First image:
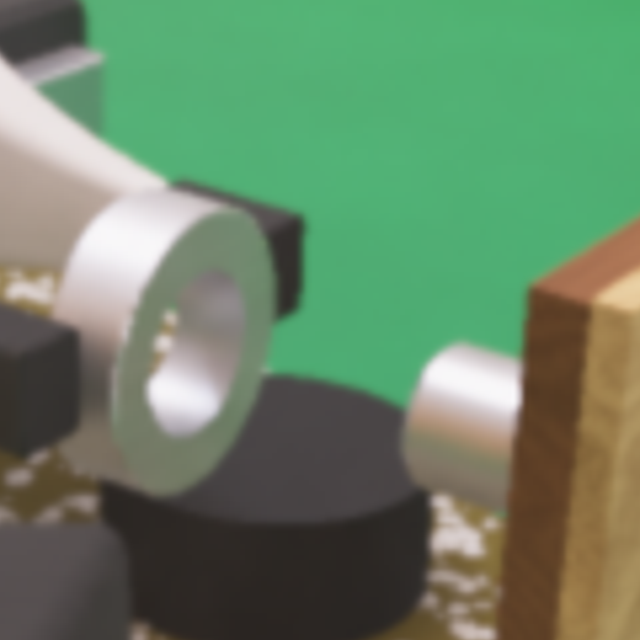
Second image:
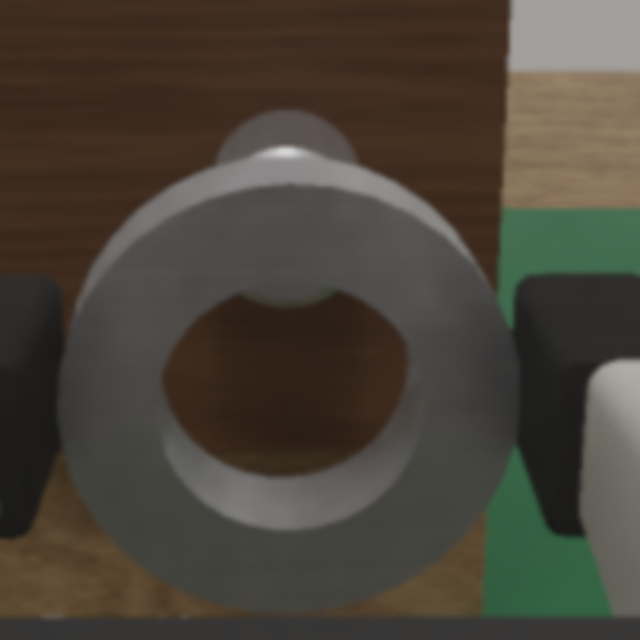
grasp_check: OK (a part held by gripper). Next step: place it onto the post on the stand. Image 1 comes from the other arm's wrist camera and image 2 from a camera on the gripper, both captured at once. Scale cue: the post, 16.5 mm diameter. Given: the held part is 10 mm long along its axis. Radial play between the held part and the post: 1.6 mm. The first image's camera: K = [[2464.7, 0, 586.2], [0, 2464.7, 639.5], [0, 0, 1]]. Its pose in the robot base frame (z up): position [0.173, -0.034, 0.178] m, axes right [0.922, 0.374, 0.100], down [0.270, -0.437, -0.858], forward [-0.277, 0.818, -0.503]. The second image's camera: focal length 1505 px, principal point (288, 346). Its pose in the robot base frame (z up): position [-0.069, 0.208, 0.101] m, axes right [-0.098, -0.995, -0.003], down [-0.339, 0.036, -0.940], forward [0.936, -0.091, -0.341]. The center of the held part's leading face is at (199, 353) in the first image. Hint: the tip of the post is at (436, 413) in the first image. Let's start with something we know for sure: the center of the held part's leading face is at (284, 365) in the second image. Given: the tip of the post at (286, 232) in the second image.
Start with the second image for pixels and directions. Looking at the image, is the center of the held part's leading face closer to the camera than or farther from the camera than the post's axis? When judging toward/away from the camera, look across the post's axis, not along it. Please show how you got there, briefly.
The second image: leading end at (284, 365), post at (286, 232)
The first image: leading end at (199, 353), post at (436, 413)
Let g be the gap along the axis, d the offset away from the second image's camera, and s the offset to the right in the second image
s ≈ -0.2 mm
In the second image it looks 10.6 mm out along the axis: 0.27 g + 0.96 d = 10.6
In the first image it looks 28.1 mm out along the axis: 0.9 g - 0.21 d + 0.38 s = 28.1
Solving: g = 31.8 mm, d = 2.1 mm
Answer: farther

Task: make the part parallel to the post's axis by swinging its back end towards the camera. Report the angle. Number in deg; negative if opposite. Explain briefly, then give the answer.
If it were straight, the part would be seen about 21° from end-on
It's seen about 20° from end-on
Its back end leans 21 - 20 = 1° closer to the camera, so its leading end points farther from the camera
Answer: -1
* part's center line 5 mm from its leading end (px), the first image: (162, 342)
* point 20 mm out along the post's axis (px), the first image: (284, 364)
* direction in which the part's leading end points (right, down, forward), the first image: [0.90, 0.30, -0.31]
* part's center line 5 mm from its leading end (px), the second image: (287, 387)
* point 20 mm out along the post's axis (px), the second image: (286, 294)
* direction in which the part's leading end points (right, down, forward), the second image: [-0.05, -0.33, 0.94]
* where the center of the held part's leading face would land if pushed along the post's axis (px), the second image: (285, 253)
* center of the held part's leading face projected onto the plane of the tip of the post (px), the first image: (435, 430)

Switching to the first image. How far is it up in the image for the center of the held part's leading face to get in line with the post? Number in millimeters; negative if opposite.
1.8
